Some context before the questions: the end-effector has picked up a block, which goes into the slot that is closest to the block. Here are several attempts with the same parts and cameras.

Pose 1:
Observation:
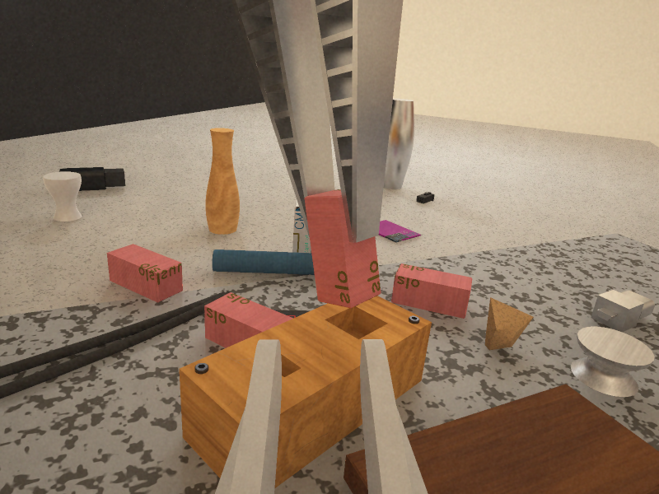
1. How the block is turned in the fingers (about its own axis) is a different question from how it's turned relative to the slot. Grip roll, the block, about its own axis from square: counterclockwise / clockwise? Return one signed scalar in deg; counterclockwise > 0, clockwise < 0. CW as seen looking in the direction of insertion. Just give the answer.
0

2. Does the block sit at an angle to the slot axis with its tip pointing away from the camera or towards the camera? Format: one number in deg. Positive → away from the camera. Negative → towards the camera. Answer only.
-9

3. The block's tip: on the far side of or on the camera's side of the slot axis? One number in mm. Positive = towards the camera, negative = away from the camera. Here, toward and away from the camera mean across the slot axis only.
5
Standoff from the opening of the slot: 13 mm

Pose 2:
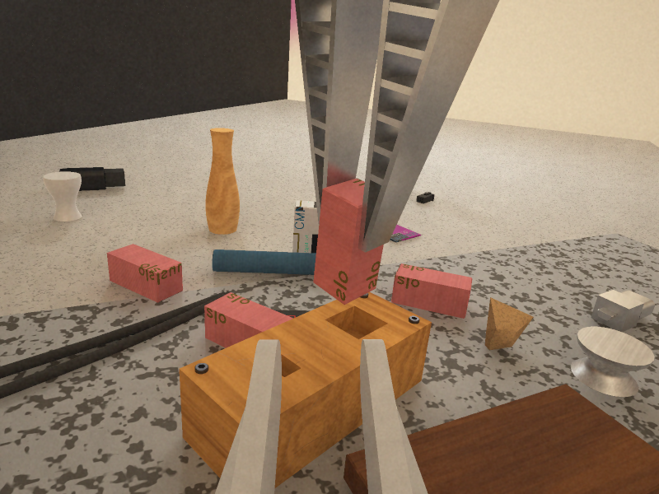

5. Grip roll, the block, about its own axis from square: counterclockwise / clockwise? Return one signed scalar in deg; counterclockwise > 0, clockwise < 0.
0

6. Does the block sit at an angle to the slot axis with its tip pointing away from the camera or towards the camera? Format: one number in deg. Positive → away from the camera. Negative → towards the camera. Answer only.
9

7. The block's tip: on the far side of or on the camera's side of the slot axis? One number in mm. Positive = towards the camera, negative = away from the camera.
1
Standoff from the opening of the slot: 16 mm

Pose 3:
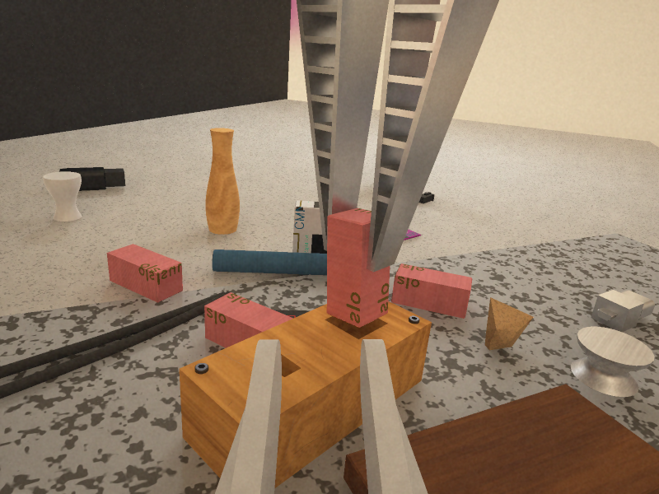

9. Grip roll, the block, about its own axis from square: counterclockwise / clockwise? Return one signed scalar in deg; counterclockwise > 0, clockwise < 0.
0

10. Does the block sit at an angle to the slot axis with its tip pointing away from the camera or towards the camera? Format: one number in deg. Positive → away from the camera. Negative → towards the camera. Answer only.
-4

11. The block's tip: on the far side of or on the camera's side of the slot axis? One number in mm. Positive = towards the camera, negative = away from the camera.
0
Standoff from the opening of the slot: 4 mm

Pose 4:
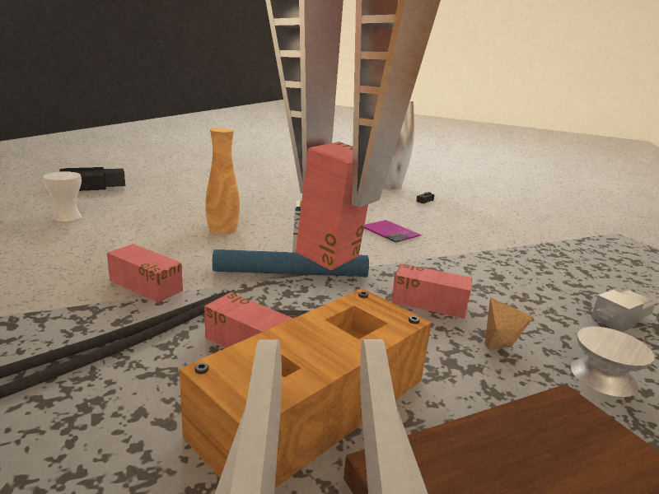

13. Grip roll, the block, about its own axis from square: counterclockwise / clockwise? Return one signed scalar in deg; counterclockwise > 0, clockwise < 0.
0

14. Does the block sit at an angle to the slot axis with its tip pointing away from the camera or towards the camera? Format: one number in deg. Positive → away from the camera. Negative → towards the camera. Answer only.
4
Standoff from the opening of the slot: 30 mm

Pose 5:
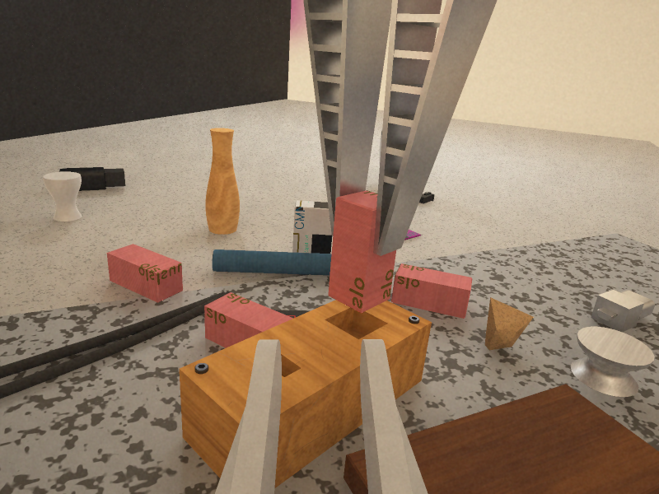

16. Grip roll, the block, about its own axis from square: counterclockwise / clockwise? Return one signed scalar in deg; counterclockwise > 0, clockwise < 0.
0

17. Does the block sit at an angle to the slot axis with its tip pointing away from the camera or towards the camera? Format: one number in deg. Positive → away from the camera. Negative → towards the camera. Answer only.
0

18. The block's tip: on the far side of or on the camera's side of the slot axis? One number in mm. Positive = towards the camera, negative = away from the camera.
0
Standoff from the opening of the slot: 11 mm

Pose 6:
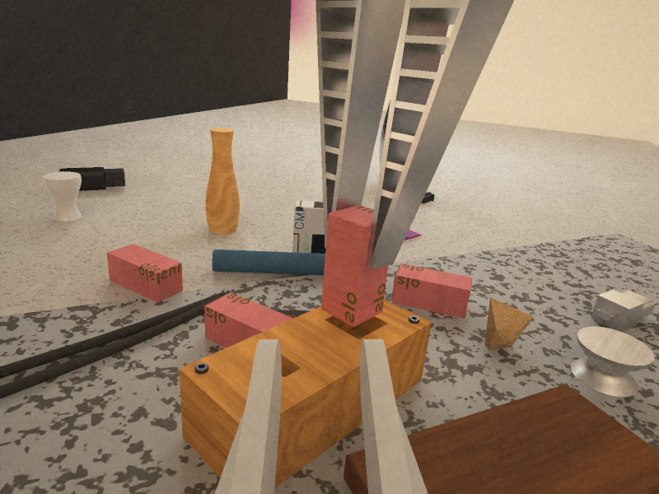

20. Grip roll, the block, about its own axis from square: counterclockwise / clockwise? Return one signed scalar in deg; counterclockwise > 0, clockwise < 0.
0

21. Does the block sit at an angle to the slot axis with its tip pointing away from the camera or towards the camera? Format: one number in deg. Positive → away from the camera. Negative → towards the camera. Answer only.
0

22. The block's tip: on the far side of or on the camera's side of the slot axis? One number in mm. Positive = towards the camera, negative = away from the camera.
1
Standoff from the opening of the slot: 5 mm

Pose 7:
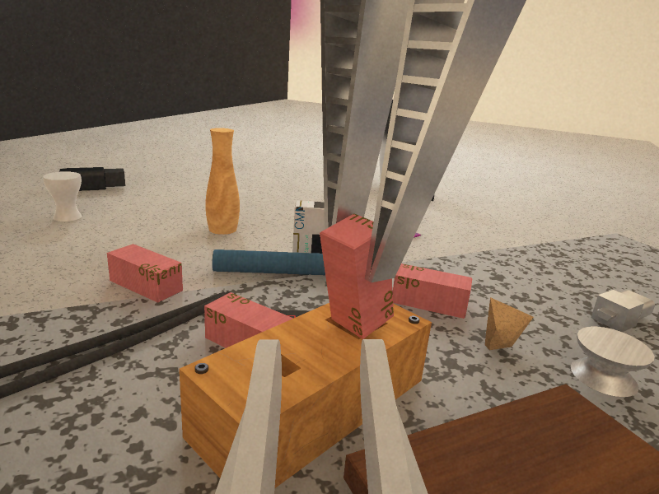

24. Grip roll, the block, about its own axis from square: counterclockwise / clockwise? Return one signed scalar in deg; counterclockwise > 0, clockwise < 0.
0

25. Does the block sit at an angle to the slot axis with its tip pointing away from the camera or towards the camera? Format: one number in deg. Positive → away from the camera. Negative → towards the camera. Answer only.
11

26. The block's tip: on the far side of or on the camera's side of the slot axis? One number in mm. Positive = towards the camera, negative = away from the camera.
3
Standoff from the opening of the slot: 4 mm

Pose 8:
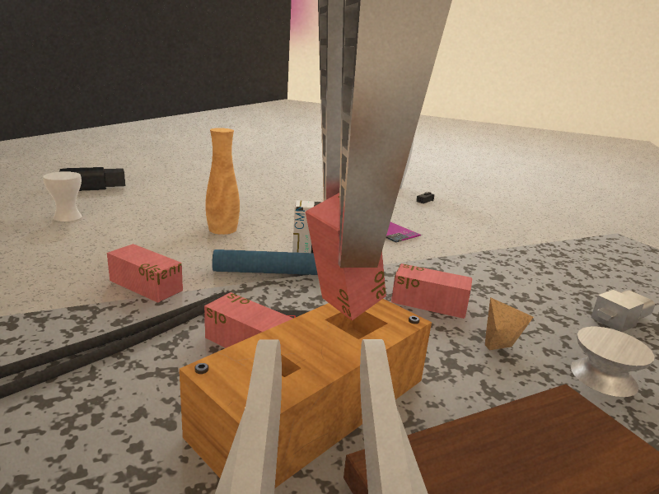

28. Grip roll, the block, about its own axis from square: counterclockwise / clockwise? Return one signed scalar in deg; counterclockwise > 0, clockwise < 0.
27

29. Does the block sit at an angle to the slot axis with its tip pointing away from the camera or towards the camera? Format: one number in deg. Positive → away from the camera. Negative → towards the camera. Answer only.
16

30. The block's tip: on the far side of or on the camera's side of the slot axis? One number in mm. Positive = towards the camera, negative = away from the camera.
6
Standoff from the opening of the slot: 14 mm
